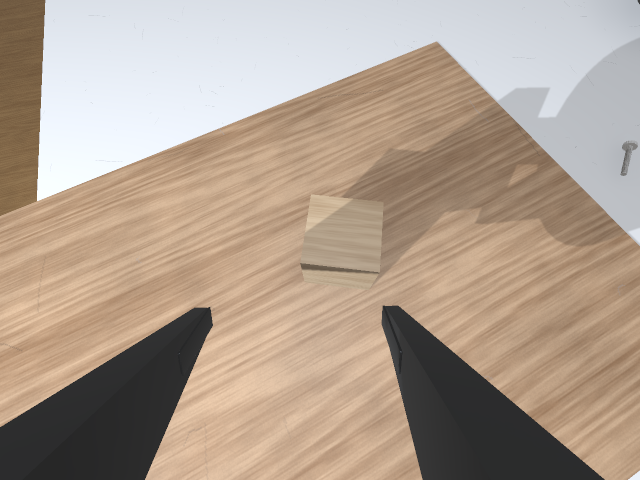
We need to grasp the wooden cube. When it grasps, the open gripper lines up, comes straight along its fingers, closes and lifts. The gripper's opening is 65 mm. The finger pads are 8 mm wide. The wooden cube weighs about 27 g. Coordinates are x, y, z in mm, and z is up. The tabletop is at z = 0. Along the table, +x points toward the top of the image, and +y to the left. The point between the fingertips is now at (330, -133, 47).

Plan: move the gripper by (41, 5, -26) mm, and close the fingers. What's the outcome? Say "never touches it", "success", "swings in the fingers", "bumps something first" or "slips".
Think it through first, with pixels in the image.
Open fingertips: (229, 242) and (356, 240)
Their height above the table: 20 mm
Way in: a finger hits the wooden cube at (362, 264).
Answer: bumps something first
